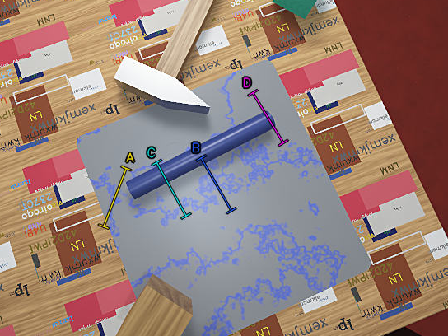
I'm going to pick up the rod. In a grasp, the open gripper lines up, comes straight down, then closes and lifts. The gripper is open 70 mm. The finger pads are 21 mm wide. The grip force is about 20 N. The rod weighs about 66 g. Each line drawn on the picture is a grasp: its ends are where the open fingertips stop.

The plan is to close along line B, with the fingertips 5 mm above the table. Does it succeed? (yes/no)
no
